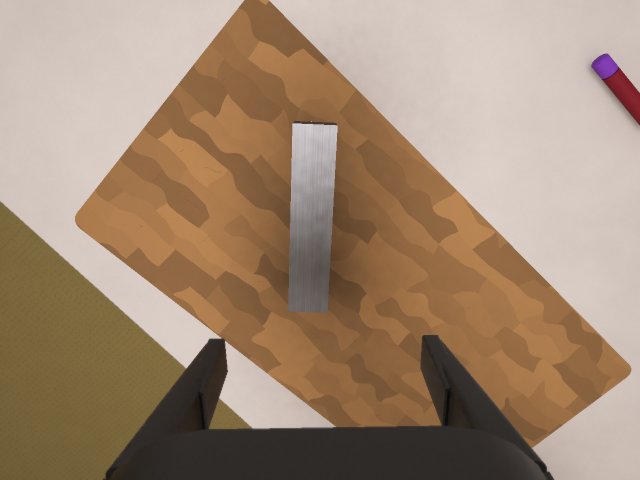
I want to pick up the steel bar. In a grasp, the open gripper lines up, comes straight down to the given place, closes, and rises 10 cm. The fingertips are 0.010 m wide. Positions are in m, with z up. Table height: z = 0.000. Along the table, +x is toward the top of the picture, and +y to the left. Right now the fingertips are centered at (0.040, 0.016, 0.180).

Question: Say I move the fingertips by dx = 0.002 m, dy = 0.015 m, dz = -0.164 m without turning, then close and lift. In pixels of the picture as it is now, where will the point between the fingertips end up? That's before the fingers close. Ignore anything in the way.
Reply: (299, 219)

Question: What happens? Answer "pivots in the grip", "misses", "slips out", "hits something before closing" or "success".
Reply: success
